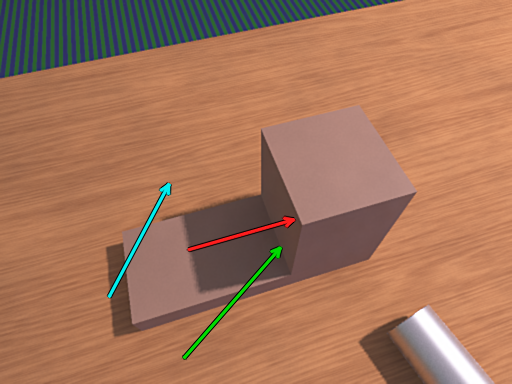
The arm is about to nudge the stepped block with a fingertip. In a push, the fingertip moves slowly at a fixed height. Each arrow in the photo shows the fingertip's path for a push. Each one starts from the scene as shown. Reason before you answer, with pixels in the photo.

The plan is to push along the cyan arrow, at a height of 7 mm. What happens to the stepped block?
Center of mass: [288, 217]
Path: [109, 296] to [168, 184]
Looking along the push, its line passes 80 mm left of the center of mass.
Pushing on the left turns it clockwise.
Answer: It slides, and turns clockwise by about 30° (seen from above).

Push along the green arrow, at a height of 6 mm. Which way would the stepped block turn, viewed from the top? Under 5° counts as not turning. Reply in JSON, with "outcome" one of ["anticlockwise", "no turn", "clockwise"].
Center of mass: [288, 217]
Path: [184, 357] to [279, 248]
Looking along the push, its line passes 2 mm right of the center of mass.
The fingertip meets that side 58° from head-on, so it slides along it, and the force ends up left of the center of mass.
That turns it clockwise.
Answer: {"outcome": "clockwise"}
